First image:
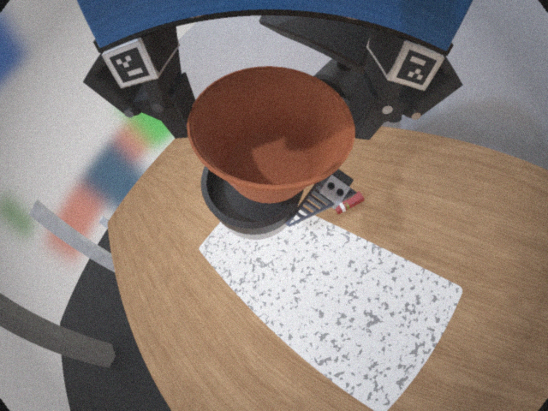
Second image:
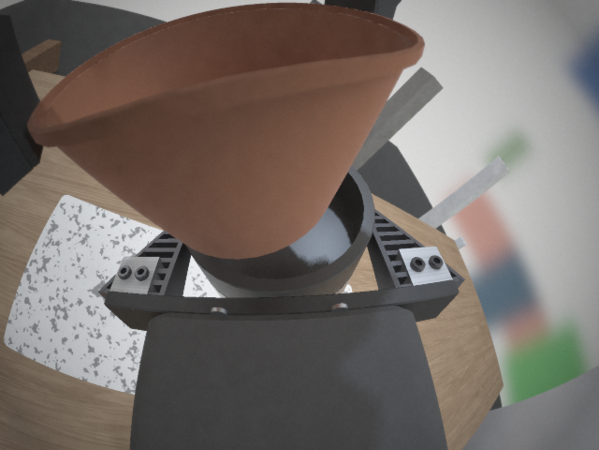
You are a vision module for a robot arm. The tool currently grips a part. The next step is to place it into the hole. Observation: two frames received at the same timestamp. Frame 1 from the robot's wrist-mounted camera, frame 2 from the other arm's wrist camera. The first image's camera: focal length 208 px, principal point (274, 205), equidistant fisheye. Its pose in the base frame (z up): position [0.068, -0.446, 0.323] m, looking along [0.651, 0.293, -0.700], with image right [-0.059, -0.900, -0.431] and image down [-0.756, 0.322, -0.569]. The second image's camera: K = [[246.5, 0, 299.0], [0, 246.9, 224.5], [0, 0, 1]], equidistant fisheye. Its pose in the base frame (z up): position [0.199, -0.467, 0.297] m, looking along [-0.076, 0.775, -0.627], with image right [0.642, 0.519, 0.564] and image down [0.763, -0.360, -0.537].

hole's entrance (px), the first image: (251, 176)
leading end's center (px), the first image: (268, 164)
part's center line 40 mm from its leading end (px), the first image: (271, 120)
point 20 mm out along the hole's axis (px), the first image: (249, 161)
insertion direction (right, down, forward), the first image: [-0.01, 0.33, 0.95]
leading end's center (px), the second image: (245, 181)
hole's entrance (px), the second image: (276, 196)
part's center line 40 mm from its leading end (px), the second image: (220, 50)
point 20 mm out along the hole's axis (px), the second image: (274, 154)
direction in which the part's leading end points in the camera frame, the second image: [0.00, 0.56, 0.83]
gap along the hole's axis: 16 mm
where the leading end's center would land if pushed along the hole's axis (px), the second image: (251, 213)
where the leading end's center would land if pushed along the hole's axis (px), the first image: (268, 175)

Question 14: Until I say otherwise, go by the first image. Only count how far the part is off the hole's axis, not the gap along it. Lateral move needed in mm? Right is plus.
-12 mm

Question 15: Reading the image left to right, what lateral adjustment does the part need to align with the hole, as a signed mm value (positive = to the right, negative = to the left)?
-12 mm

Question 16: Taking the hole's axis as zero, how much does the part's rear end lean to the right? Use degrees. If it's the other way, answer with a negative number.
3

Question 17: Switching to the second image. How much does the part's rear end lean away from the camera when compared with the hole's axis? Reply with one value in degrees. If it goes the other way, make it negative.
-2

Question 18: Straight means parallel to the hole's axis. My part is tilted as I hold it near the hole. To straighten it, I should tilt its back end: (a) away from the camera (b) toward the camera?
a

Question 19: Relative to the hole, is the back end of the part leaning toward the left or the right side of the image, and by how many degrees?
Toward the left side, 2 degrees
